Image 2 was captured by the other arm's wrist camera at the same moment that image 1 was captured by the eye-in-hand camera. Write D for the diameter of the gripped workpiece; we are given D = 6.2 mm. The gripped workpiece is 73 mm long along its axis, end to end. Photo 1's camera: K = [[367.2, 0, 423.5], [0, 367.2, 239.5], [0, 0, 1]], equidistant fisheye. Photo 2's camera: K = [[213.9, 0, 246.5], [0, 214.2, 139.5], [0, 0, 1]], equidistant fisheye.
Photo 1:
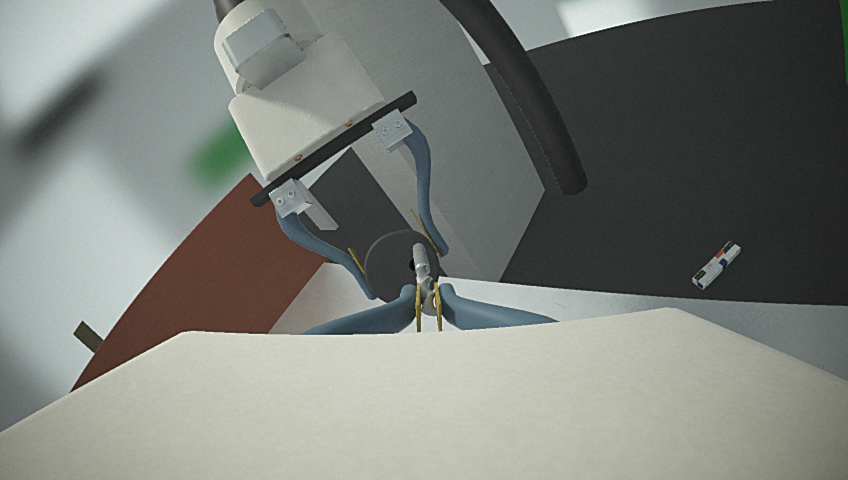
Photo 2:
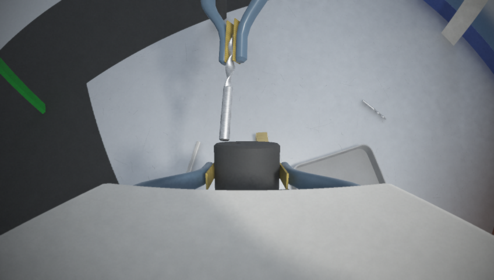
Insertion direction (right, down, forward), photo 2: [0.00, 1.00, 0.06]
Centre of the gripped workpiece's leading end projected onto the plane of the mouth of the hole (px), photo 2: (224, 143)
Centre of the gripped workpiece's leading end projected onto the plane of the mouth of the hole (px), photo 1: (418, 248)
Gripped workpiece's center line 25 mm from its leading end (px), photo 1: (421, 264)

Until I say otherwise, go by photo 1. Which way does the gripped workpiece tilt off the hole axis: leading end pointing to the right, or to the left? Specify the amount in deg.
Left, 4 degrees

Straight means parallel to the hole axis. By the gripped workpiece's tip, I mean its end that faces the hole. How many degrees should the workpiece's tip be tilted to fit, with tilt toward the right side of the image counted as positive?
4°

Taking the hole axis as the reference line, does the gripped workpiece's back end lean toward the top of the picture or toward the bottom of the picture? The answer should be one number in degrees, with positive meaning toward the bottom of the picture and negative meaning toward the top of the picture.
12

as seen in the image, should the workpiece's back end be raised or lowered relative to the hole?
it should be raised.
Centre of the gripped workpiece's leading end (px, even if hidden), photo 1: (418, 248)
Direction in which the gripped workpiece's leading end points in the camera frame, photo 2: [-0.06, 0.99, -0.15]
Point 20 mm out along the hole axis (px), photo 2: (235, 109)
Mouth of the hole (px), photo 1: (415, 264)
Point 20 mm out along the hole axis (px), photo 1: (414, 269)
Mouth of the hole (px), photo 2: (235, 143)

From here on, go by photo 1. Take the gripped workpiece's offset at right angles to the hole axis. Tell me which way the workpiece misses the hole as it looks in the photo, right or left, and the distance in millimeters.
Right, 2 millimeters

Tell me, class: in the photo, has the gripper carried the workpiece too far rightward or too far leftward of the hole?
It has carried it too far rightward.

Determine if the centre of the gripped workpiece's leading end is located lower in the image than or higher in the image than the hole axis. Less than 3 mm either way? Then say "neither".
Higher

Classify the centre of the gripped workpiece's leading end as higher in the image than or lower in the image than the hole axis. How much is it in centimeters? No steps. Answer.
Higher, 0.8 cm
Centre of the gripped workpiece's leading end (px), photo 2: (224, 140)
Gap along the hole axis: 0.2 cm
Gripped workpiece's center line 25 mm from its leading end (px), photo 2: (227, 99)

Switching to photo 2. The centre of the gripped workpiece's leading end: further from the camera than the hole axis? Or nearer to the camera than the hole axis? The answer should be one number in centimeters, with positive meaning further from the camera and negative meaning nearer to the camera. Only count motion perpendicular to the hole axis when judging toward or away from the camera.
-0.6
